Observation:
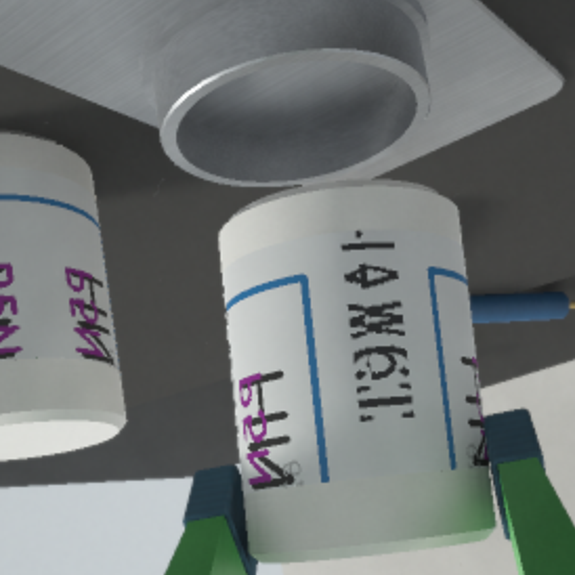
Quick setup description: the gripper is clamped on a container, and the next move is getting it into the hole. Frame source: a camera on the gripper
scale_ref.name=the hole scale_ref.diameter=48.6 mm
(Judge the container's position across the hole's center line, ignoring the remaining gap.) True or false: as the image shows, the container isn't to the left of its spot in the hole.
True

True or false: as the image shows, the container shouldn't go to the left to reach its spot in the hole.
False

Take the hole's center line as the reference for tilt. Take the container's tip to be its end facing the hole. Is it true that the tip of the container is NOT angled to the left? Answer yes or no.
yes

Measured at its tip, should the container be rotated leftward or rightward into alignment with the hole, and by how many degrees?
Leftward, 4°

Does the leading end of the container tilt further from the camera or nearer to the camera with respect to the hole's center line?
nearer

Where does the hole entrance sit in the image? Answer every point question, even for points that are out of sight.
(297, 128)

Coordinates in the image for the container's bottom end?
(337, 220)

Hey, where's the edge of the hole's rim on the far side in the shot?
(308, 178)

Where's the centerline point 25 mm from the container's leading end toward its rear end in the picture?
(351, 345)

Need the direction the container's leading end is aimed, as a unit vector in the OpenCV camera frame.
[-0.11, -0.99, 0.09]

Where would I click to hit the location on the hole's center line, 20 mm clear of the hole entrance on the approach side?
(314, 222)

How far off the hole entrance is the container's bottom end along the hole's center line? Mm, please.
20.7 mm

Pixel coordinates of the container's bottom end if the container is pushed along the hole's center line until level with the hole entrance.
(320, 122)
